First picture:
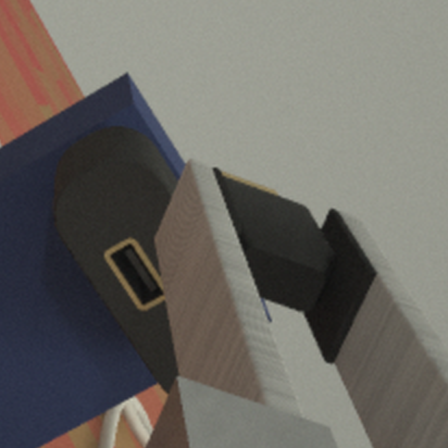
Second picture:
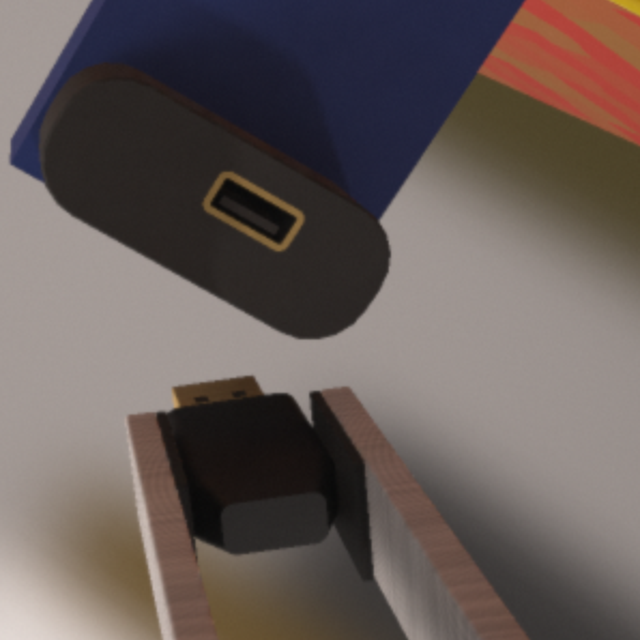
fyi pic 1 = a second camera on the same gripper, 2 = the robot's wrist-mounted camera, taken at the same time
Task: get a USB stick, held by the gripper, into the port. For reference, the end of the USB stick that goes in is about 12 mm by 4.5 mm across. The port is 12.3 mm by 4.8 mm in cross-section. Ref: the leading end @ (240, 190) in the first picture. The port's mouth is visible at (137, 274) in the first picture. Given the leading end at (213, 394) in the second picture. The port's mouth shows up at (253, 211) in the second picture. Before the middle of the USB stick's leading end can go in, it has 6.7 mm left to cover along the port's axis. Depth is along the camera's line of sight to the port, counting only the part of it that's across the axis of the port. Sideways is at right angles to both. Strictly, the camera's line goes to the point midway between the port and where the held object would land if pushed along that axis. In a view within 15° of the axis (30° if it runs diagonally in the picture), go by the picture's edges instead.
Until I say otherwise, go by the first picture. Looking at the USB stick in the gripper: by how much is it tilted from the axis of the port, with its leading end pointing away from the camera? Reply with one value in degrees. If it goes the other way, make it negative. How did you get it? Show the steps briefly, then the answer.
If it were straight, the USB stick would be seen about 25° from end-on
It's seen about 22° from end-on
Its tail end leans 25 - 22 = 3° towards the camera, so its leading end points away from the camera
Answer: 3
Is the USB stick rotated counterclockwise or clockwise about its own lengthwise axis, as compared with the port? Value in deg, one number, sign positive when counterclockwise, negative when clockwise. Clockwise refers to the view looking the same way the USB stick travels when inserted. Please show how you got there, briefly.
Across its leading end, its midline runs from (208, 178) to (271, 201)
Matched to the port, that would run from (222, 162) to (257, 217)
So it's rolled about 38° counterclockwise
Answer: 38
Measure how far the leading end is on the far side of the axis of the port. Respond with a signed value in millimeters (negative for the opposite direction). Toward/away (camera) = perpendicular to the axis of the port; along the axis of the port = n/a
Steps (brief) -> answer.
The first picture: leading end at (240, 190), port at (137, 274)
The second picture: leading end at (213, 394), port at (253, 211)
Let g be the gap along the axis, d the offset away from the first picture's camera, and s the offset to the right in the first picture
s ≈ 21.9 mm
In the first picture it looks -12.1 mm out along the axis: 0.47 g + 0.88 d - 0.11 s = -12.1
In the second picture it looks 17.2 mm out along the axis: 0.3 g - 0.95 d + 0.06 s = 17.2
Solving: g = 6.7 mm, d = -14.6 mm
Answer: -14.6
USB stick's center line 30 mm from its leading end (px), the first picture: (271, 262)
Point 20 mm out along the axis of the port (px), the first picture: (144, 331)
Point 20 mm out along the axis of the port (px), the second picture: (283, 247)
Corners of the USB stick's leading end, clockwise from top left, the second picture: (171, 386), (253, 374), (256, 402), (174, 414)
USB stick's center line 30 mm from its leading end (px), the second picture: (262, 498)
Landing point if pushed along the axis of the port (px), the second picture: (206, 377)
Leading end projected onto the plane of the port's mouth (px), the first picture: (234, 175)
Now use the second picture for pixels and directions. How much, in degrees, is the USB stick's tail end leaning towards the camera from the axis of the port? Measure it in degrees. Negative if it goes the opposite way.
-3
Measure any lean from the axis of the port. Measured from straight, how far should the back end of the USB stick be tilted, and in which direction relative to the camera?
3°, toward the camera
